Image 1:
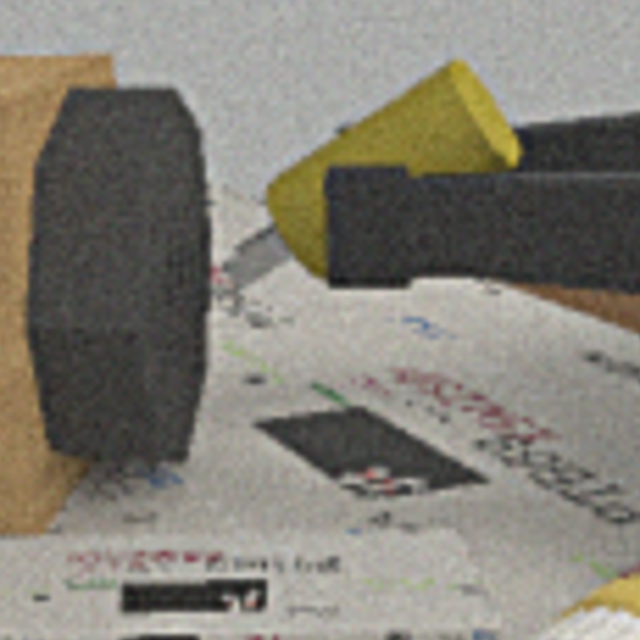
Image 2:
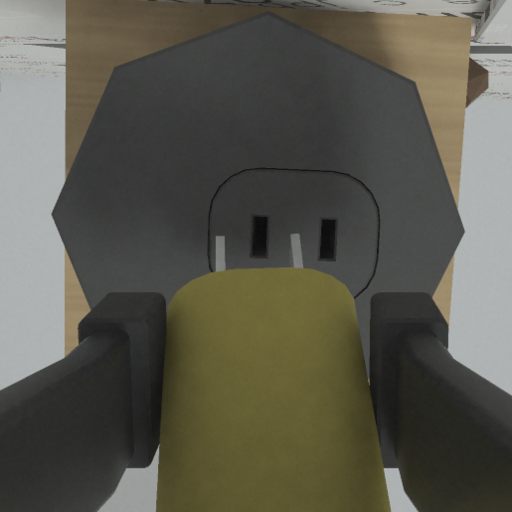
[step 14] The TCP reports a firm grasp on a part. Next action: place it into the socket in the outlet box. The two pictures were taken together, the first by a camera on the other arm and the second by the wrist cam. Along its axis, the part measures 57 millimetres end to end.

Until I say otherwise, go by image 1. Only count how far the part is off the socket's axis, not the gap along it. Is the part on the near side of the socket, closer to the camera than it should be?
No
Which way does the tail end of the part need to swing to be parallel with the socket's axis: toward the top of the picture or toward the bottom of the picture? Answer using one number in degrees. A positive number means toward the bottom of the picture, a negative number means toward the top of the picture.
31
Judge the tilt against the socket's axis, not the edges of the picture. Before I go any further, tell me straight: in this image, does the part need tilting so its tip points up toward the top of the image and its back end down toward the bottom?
Yes
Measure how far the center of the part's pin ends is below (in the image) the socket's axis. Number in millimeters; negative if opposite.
-1.5
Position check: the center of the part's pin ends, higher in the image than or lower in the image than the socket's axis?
higher
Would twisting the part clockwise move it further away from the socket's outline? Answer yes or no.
No
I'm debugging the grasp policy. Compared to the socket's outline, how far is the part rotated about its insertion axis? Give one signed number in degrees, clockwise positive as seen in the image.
-3°
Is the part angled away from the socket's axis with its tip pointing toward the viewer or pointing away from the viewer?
away
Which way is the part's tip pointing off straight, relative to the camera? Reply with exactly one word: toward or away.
away
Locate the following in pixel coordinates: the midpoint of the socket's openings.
x=176, y=276
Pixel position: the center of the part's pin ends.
x=235, y=269
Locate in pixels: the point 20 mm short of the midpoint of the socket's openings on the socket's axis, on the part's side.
x=279, y=277
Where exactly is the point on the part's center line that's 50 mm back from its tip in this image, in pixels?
x=453, y=131
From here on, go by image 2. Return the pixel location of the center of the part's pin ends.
x=257, y=246
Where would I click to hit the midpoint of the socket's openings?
x=293, y=238
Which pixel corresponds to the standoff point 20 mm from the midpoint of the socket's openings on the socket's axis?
x=295, y=258
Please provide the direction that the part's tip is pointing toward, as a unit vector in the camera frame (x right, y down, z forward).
[-0.09, -0.67, 0.74]
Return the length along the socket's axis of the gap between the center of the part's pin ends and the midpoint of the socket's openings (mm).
10.7 mm
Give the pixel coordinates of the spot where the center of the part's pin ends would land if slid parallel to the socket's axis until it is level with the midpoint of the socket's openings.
x=259, y=236
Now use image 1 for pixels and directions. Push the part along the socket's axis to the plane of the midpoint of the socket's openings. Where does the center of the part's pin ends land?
x=182, y=268
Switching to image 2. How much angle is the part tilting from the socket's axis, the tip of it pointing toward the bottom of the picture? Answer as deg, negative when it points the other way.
-34
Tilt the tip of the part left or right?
Right
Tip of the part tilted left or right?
Left
